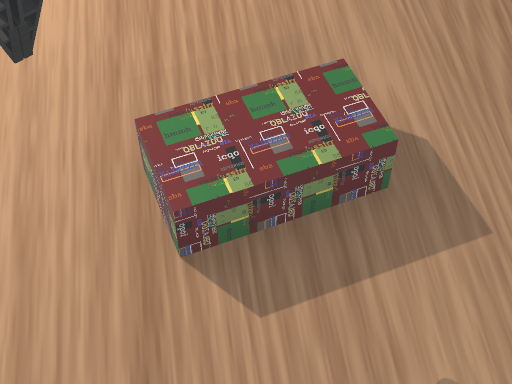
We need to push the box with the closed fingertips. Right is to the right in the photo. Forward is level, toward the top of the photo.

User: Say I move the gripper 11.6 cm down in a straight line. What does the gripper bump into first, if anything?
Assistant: Nothing
